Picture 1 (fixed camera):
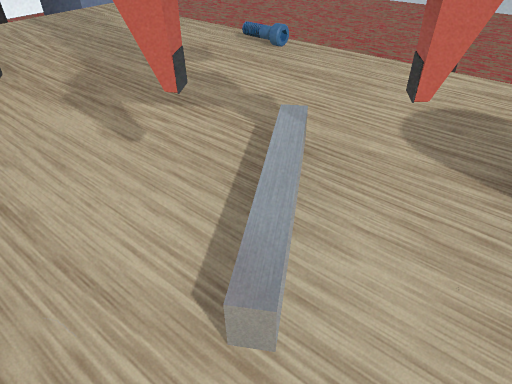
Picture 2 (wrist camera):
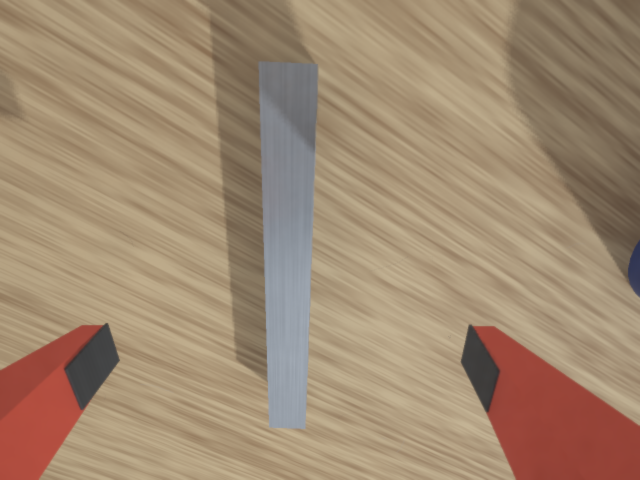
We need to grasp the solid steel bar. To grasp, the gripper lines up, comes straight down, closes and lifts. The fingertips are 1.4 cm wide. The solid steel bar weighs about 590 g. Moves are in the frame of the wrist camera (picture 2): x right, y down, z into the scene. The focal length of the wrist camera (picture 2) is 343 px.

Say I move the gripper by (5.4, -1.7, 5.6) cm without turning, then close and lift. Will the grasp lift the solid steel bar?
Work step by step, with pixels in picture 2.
Open fingertips: (305, 268) and (530, 268)
Their height above the table: 0.6 cm
Way in: a finger hits the solid steel bar at (302, 275).
Answer: No

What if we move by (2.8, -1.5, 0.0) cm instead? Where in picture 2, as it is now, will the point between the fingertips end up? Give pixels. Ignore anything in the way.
(382, 291)

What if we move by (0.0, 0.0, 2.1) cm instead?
(294, 324)
